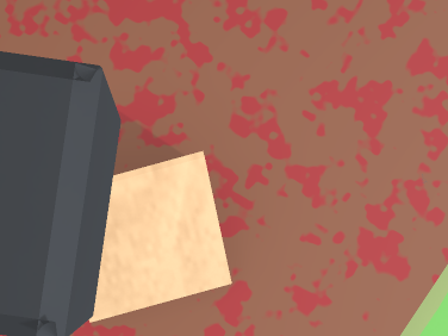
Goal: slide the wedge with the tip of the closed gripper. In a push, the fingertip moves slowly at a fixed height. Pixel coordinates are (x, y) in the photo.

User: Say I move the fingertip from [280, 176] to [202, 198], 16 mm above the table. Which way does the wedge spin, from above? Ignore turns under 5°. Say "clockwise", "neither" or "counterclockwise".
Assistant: neither
